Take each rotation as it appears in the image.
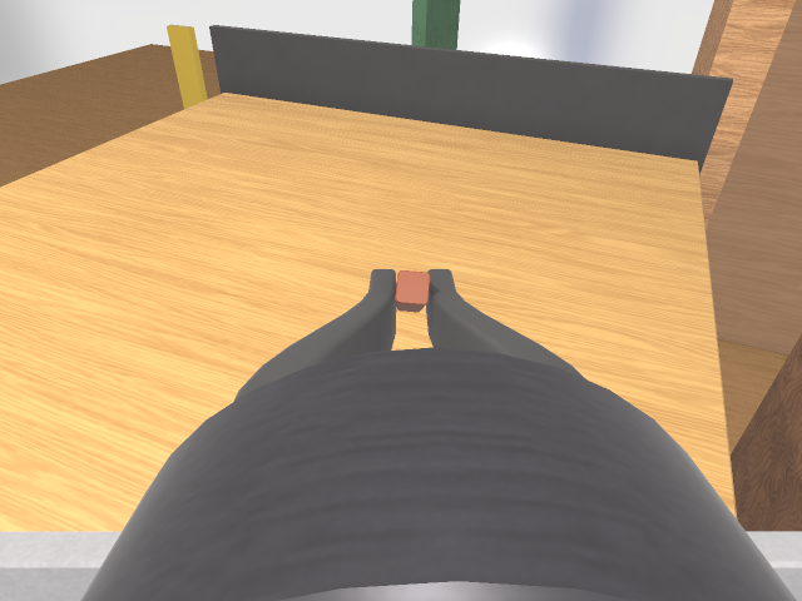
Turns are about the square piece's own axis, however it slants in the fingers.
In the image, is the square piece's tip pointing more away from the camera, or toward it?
away
